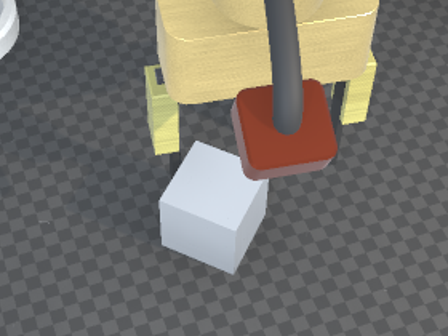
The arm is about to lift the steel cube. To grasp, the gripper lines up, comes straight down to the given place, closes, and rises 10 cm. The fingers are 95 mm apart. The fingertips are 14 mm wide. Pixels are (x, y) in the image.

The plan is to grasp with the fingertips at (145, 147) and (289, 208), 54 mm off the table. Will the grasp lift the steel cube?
No
